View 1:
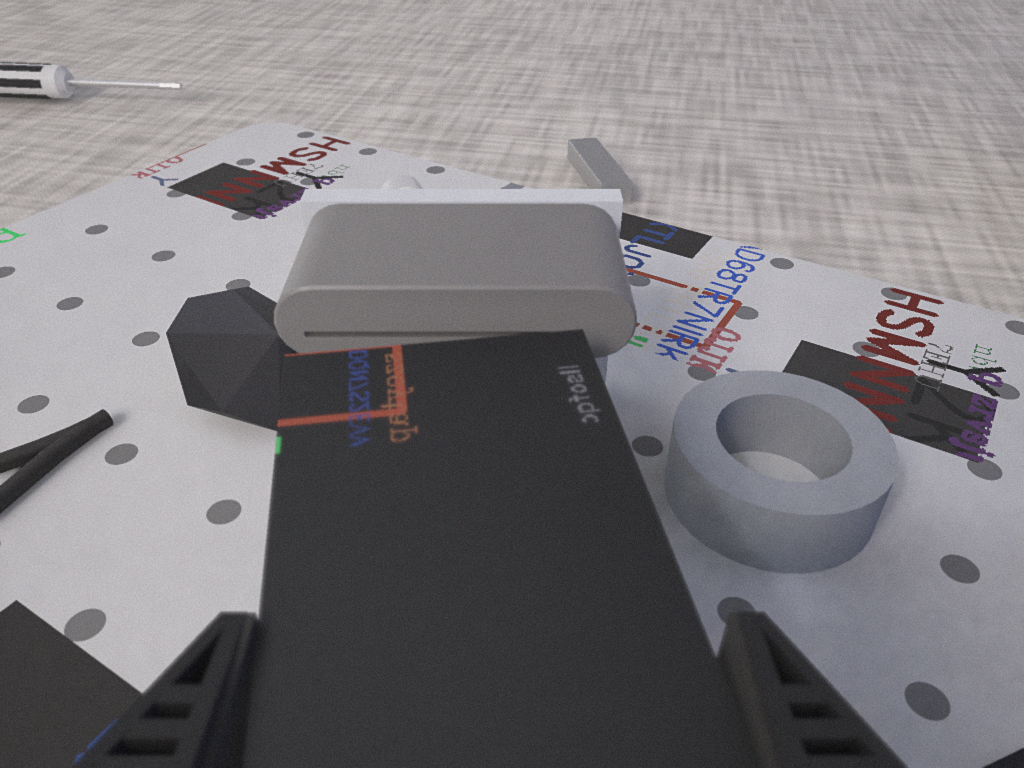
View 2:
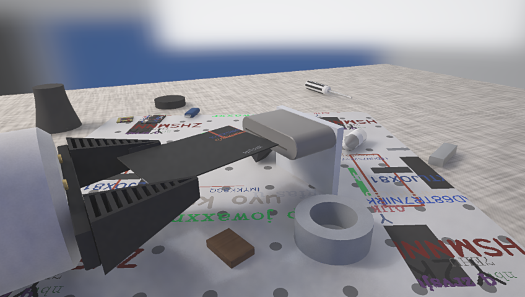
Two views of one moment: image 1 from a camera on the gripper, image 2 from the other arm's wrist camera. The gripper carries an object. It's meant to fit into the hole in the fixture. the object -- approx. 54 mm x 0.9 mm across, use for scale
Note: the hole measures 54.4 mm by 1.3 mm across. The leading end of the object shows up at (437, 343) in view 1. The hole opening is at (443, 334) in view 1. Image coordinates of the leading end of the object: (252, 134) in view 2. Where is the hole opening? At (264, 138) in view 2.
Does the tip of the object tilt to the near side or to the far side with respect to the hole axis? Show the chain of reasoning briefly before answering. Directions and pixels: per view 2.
Tip at (252, 134)
50 mm back along its center line: (191, 154)
If it were straight, that would be at (186, 150)
The difference has a component of 3.4 px to the near side
At about 0.5 px/mm, that's 3.4 / 0.5 = 6.8 mm
Its tail end leans asin(6.8 / 50) = 8° that way, so its tip points to the far side
So: far side
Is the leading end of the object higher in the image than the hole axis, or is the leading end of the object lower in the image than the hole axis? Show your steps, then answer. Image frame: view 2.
Tip at (252, 134), hole at (264, 138)
Gap along the axis ≈ 10.7 mm
Pushed straight in, it lands at (264, 131)
Its miss has a component of 6.8 px toward the top of the picture
Scale that way ≈ 1.35 px/mm
Offset = 6.8 / 1.35 = 5.0 mm
So: higher
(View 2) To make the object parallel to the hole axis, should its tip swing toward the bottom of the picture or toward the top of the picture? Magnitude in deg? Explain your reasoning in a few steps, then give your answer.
Tip at (252, 134)
50 mm back along its center line: (191, 154)
If it were straight, that would be at (186, 150)
The difference has a component of 5.0 px toward the bottom of the picture
At about 1.58 px/mm, that's 5.0 / 1.58 = 3.2 mm
Its tail end leans asin(3.2 / 50) = 4° that way, so its tip points toward the top of the picture
So: 4° down
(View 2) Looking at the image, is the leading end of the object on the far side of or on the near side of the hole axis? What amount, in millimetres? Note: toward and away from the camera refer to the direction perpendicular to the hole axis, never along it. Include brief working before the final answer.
View 2: tip at (252, 134), hole at (264, 138)
View 1: tip at (437, 343), hole at (443, 334)
Let g be the gap along the axis, d the offset away from view 2's camera, and s the offset downward in view 2
s ≈ -5.0 mm
In view 2 it looks 8.1 mm out along the axis: 0.85 g + 0.52 d + 0.01 s = 8.1
In view 1 it looks -1.0 mm across the axis (right is positive): -0.85 d + 0.53 s = -1.0
Solving: g = 10.8 mm, d = -1.9 mm
So: 1.9 mm to the near side
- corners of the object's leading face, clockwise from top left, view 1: (292, 353), (575, 329), (575, 333), (293, 357)
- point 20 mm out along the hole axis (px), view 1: (436, 398)
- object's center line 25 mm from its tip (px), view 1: (450, 433)
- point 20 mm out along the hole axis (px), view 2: (241, 144)
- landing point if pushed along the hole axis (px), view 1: (440, 310)
